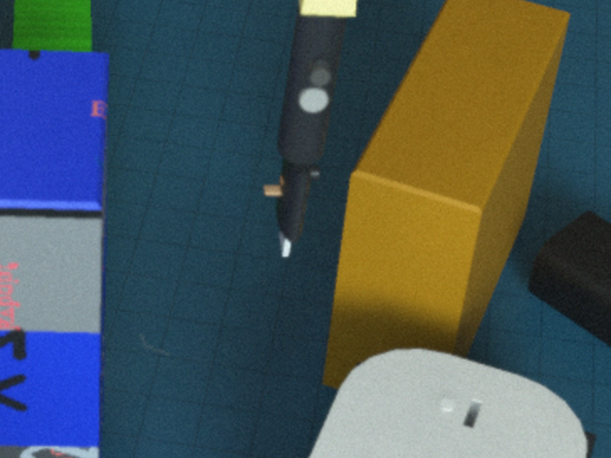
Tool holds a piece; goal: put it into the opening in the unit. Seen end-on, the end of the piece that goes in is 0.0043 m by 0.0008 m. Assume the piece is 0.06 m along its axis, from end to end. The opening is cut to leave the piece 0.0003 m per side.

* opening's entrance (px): [472, 413]
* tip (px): [283, 247]
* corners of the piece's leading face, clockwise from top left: [279, 238], [284, 238], [287, 256], [282, 256]
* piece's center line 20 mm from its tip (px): [303, 125]
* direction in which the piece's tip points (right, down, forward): [-0.11, 0.77, 0.63]
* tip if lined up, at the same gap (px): [497, 301]
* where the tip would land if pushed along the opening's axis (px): [271, 360]
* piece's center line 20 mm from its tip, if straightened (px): [296, 130]
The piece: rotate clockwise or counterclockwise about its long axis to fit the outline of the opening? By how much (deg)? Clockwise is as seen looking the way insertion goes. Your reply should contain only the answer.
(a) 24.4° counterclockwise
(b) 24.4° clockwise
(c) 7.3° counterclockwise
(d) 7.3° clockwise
b
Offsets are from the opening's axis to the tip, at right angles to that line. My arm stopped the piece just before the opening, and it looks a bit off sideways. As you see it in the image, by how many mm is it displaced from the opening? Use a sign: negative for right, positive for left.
+28.2 mm
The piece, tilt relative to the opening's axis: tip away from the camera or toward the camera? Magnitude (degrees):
3.2° toward
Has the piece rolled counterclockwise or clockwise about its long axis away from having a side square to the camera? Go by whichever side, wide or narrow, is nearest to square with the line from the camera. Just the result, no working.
counterclockwise
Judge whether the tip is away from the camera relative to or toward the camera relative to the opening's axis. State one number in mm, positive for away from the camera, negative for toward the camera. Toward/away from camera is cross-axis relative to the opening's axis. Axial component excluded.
3.4
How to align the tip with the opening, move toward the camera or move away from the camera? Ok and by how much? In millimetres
3.4 mm toward
